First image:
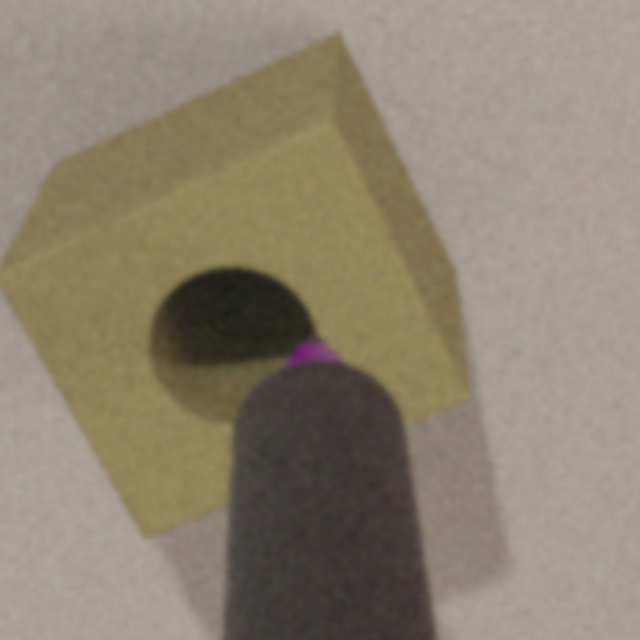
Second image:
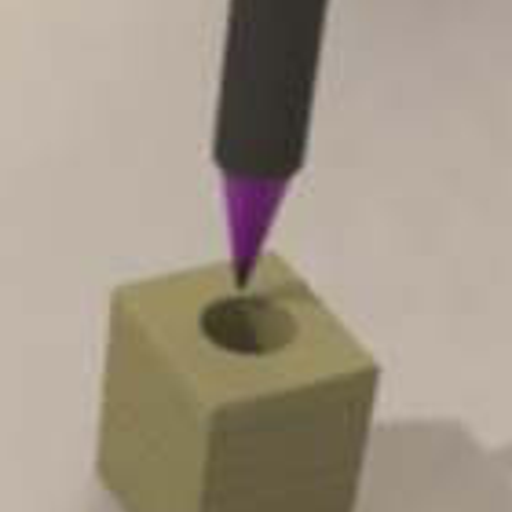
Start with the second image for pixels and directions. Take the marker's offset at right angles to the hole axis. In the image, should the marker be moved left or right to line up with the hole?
Right
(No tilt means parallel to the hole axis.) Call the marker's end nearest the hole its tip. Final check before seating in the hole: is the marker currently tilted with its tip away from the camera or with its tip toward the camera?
It is tilted with its tip 3° toward the camera.
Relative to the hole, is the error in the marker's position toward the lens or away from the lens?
Away from the lens
